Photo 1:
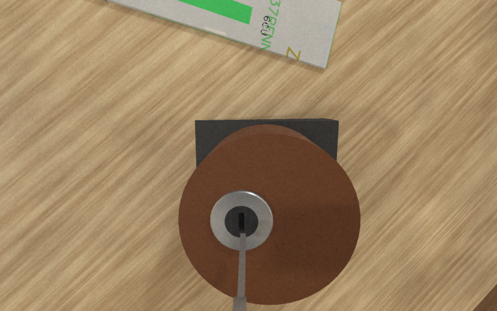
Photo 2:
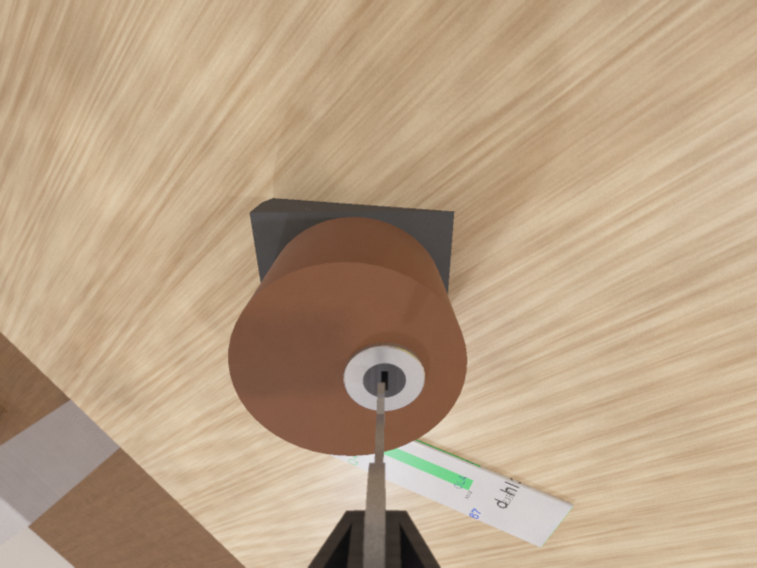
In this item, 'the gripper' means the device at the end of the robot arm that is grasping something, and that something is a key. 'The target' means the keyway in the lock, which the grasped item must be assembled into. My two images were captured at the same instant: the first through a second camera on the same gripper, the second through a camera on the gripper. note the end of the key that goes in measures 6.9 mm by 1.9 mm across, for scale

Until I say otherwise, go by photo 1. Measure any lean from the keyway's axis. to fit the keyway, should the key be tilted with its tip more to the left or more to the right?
right

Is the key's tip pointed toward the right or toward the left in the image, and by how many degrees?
Toward the left, 3°

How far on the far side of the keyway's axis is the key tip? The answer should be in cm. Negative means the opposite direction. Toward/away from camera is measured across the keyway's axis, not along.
0.29

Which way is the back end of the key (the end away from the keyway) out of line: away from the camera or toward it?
Away from the camera

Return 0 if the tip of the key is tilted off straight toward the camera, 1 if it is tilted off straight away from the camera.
0
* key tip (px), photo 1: (243, 236)
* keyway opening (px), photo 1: (241, 221)
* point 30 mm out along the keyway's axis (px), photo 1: (235, 265)
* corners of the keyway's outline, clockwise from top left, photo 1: (238, 212), (244, 213), (244, 230), (238, 230)
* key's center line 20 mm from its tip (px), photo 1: (242, 275)
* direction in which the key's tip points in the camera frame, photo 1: [0.00, -0.31, 0.95]
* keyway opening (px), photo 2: (384, 380)
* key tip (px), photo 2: (381, 386)
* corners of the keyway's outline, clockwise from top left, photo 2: (380, 371), (388, 370), (388, 390), (380, 390)
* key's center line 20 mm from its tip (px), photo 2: (379, 436)
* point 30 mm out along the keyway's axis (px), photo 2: (387, 468)
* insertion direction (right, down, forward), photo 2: [-0.03, -0.43, 0.90]
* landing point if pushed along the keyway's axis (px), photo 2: (381, 372)
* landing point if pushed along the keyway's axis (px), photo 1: (244, 229)
